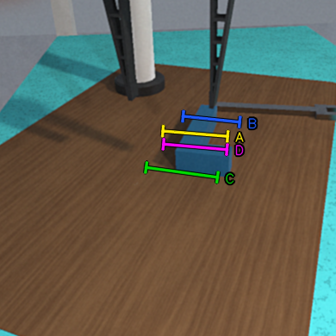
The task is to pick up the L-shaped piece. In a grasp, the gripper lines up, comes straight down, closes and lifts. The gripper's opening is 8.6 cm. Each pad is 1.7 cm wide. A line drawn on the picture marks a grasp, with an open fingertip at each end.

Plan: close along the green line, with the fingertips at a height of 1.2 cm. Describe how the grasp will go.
The fingers miss it, and close on air.
